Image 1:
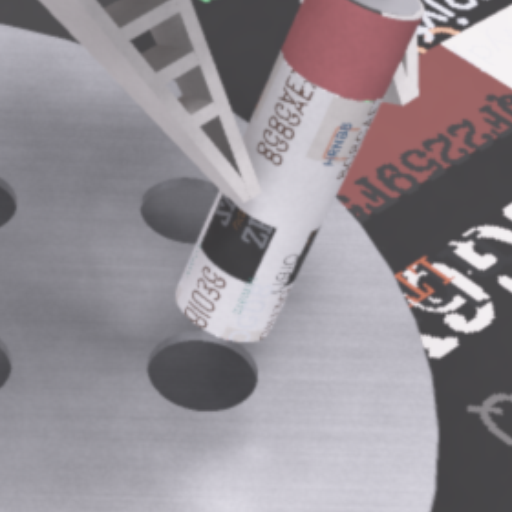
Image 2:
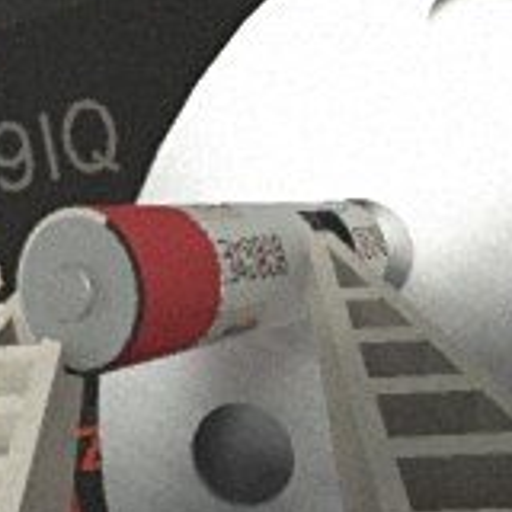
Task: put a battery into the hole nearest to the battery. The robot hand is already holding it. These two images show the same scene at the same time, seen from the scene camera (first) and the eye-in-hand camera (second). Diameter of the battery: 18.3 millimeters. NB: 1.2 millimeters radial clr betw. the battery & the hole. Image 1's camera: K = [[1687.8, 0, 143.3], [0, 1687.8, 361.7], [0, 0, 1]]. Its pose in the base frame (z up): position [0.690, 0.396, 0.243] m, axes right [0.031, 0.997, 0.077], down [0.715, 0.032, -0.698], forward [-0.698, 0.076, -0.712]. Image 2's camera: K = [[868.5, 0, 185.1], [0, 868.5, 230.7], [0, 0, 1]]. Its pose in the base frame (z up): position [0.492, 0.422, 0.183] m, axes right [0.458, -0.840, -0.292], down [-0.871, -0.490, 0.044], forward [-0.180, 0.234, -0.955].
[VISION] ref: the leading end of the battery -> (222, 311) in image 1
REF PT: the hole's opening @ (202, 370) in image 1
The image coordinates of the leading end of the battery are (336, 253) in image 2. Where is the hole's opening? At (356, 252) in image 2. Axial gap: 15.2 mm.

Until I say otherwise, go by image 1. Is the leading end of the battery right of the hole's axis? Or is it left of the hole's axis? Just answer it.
Right

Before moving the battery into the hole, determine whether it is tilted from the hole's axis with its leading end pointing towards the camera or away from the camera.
Towards

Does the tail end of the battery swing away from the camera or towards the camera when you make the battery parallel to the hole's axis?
Towards

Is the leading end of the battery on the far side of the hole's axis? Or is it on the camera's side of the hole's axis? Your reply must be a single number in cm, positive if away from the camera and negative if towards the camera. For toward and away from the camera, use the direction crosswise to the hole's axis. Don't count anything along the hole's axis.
0.04

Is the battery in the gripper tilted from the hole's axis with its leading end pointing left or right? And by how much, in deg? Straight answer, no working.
14° left

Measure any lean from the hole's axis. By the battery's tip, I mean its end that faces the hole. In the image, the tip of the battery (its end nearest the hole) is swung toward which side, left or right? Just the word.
left
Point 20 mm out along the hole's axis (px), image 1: (214, 291)
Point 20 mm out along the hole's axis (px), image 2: (344, 260)
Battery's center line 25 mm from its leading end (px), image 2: (262, 264)
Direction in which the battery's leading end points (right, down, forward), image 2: [0.57, -0.04, 0.82]
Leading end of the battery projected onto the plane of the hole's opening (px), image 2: (346, 247)
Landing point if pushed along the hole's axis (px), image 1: (213, 370)

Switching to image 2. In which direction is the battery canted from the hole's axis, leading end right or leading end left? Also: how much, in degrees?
18° right
